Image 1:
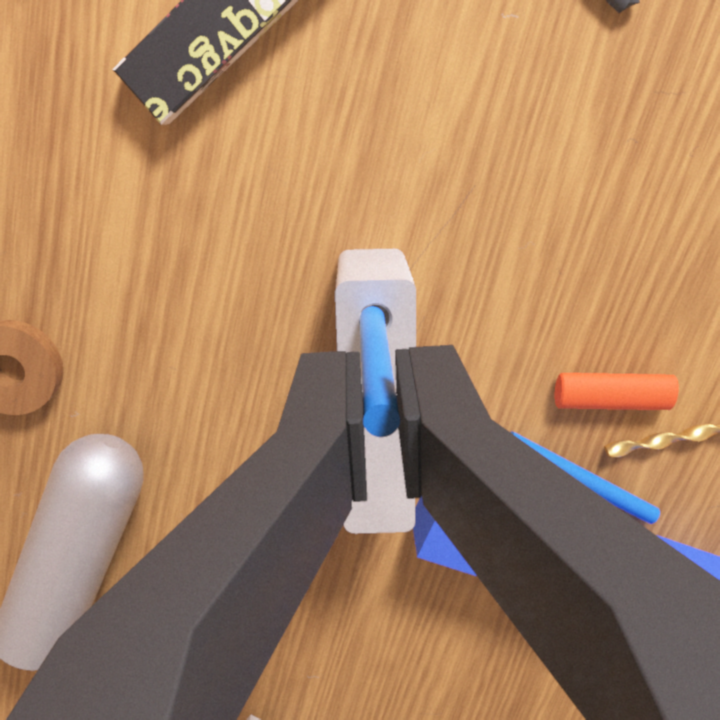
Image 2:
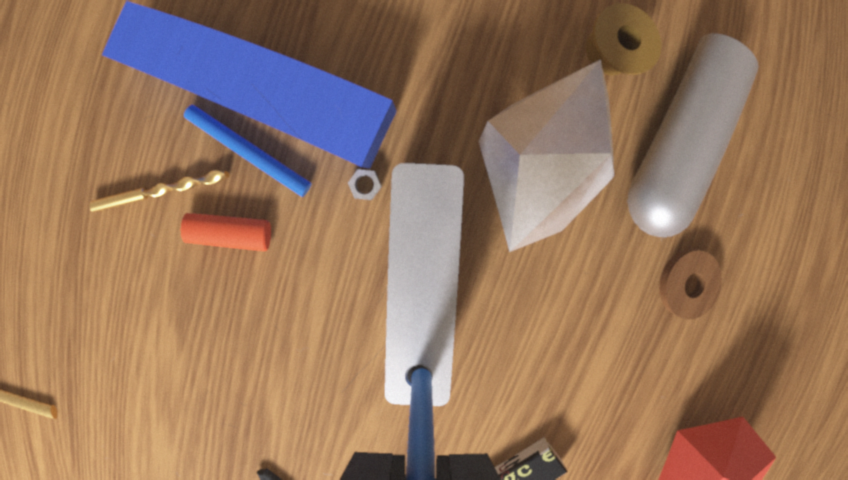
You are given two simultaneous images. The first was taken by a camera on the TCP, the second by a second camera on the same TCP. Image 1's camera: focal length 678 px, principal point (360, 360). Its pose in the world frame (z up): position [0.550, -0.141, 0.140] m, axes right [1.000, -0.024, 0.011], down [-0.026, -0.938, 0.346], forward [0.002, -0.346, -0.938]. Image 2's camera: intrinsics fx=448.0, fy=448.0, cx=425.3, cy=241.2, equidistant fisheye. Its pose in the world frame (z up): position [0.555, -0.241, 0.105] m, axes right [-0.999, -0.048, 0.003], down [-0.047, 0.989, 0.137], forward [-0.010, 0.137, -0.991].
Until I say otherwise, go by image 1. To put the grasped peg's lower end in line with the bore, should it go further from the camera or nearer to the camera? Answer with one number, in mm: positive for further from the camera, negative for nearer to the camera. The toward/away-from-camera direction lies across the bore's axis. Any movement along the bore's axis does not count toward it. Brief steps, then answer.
Image 1: tip at (371, 318), bore at (375, 319)
Image 2: tip at (421, 377), bore at (418, 376)
Let g be the gap along the axis, d the offset away from image 1's camera, and s the offset to the right in image 1
s ≈ -0.8 mm
In image 1 it looks -0.3 mm out along the axis: 0.29 g + 0.96 d + 0.01 s = -0.3
In image 2 it looks 0.3 mm out along the axis: 0.42 g - 0.9 d + 0.06 s = 0.3
Solving: g = 0.1 mm, d = -0.3 mm
=> 0.3
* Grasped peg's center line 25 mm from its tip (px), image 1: (375, 354)
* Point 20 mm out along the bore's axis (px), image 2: (417, 410)
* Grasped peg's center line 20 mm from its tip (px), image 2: (421, 412)
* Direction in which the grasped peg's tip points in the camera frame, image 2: [0.00, -0.14, 0.99]
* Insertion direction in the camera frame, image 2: [0.00, -0.14, 0.99]
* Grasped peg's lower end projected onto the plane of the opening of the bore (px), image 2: (421, 377)
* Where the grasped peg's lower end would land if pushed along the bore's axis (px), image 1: (371, 318)
